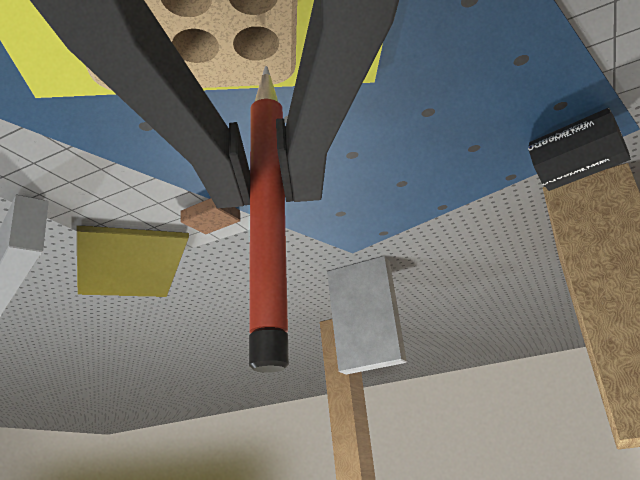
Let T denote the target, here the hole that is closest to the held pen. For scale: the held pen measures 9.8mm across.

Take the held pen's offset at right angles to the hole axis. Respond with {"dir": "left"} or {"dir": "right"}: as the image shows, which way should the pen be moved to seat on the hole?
{"dir": "left"}
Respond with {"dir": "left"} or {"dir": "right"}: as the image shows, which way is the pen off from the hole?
{"dir": "right"}
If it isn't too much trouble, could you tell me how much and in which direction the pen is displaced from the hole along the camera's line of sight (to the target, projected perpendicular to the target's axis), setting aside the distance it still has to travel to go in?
3.0 mm away from the camera
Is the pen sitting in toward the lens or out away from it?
out
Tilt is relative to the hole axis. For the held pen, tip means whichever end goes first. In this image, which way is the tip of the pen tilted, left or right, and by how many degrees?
Right, 3 degrees
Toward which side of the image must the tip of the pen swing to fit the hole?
Left
